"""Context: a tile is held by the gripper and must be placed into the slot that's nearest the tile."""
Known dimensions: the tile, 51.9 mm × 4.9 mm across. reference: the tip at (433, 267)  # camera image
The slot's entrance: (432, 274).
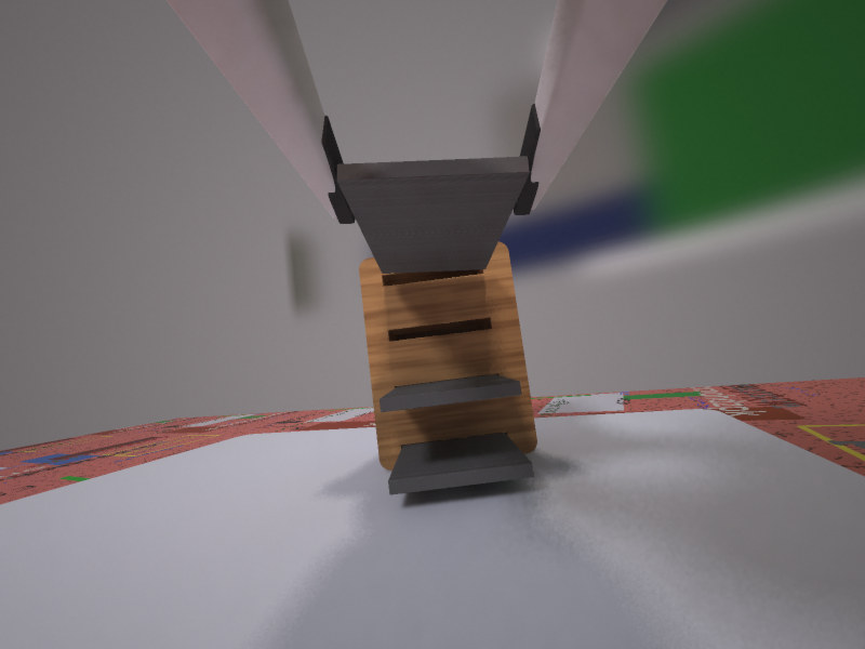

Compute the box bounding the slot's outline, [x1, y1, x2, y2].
[382, 262, 483, 286]

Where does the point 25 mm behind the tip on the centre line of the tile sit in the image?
(433, 248)

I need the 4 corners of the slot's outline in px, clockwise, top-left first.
(382, 275), (482, 262), (483, 273), (383, 286)

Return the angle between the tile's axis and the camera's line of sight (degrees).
19

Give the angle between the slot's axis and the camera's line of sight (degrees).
14

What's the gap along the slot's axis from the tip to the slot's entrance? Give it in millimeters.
Hard to tell when looking along the axis: roughly 0 to 15 mm. A look from the side would help.

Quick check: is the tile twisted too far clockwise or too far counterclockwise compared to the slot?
clockwise

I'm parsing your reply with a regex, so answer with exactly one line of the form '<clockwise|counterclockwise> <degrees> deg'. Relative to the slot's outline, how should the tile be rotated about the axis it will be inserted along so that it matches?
counterclockwise 5 deg

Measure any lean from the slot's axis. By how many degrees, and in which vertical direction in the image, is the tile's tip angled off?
4° down

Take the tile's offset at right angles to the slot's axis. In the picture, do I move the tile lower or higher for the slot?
Move it lower in the picture.

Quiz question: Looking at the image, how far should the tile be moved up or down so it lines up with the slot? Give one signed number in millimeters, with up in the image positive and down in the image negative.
-2.1 mm
